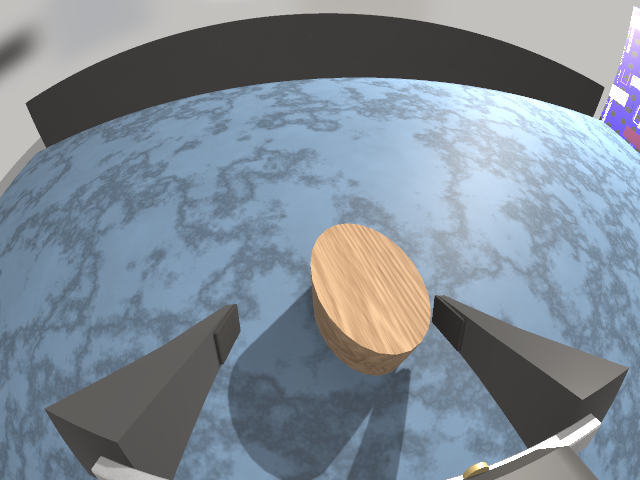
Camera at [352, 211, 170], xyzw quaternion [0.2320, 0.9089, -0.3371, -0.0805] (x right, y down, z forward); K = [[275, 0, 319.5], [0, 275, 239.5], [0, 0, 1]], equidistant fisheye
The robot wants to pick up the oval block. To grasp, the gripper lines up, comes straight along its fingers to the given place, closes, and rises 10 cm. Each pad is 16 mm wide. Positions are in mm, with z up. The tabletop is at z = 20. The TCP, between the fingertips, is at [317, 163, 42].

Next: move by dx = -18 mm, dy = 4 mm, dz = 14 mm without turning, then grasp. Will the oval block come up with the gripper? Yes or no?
Yes

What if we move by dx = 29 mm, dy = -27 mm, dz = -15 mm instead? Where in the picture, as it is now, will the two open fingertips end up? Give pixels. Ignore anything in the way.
[189, 308] and [358, 308]
